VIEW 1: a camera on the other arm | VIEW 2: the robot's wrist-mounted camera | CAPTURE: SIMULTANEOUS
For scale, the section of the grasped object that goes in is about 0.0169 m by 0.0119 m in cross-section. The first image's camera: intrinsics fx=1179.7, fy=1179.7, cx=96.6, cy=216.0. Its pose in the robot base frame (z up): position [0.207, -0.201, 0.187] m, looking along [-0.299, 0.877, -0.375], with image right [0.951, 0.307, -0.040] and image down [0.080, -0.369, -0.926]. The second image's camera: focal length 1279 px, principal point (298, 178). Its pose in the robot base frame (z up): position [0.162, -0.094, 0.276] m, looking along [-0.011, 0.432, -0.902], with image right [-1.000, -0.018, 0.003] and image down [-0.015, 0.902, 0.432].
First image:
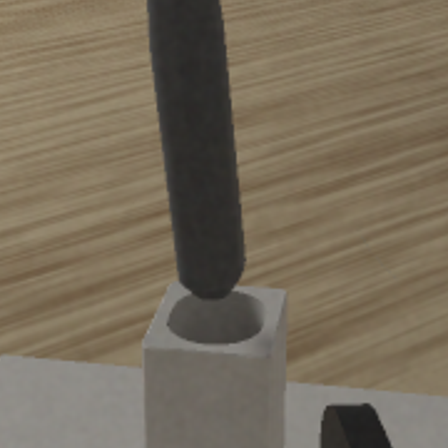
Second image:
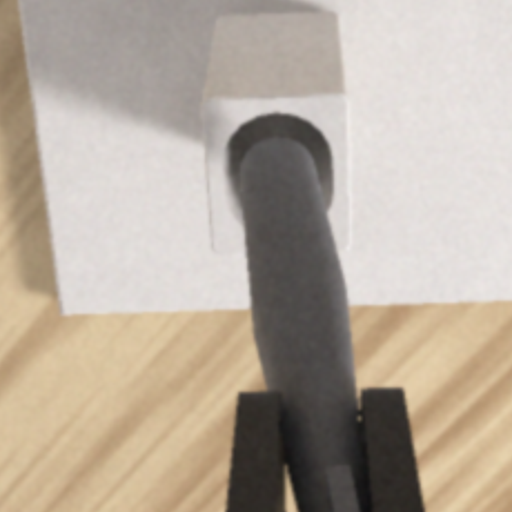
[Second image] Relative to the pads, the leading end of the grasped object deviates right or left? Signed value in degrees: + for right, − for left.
-4
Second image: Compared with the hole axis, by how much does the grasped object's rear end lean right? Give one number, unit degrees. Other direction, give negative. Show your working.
Leading end at (277, 179)
50 mm back along its center line: (300, 312)
If it were straight, that would be at (272, 352)
The difference has a component of 26.3 px right
At about 8.02 px/mm, that's 26.3 / 8.02 = 3.3 mm
Its rear end leans asin(3.3 / 50) = 4° that way, so its leading end points left
Answer: 4
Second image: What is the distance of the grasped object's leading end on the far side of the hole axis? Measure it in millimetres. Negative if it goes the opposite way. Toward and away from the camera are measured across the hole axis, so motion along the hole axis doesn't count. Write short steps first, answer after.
The second image: leading end at (277, 179), hole at (278, 177)
The first image: leading end at (214, 286), hole at (217, 316)
Let g be the gap along the axis, d the offset away from the second image's camera, and s the offset to the right in the second image
s ≈ -0.2 mm
In the second image it looks 0.4 mm out along the axis: 0.43 g + 0.9 d = 0.4
In the first image it looks 5.6 mm out along the axis: 0.89 g + 0.44 d + 0.1 s = 5.6
Solving: g = 8.0 mm, d = -3.4 mm
Answer: -3.4
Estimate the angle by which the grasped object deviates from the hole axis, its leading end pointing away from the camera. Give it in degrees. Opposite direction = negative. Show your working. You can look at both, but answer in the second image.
Leading end at (277, 179)
50 mm back along its center line: (300, 312)
If it were straight, that would be at (272, 352)
The difference has a component of 38.6 px closer to the camera
At about 6.81 px/mm, that's 38.6 / 6.81 = 5.7 mm
Its rear end leans asin(5.7 / 50) = 7° that way, so its leading end points farther from the camera
Answer: 7
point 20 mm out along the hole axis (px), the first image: (217, 220)
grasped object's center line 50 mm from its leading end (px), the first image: (186, 33)
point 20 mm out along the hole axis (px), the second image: (277, 233)
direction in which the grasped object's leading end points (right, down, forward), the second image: [-0.07, -0.33, 0.94]
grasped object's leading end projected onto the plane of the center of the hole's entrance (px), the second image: (277, 159)
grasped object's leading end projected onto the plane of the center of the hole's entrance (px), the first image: (214, 324)
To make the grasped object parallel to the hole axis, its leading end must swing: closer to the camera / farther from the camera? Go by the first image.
closer
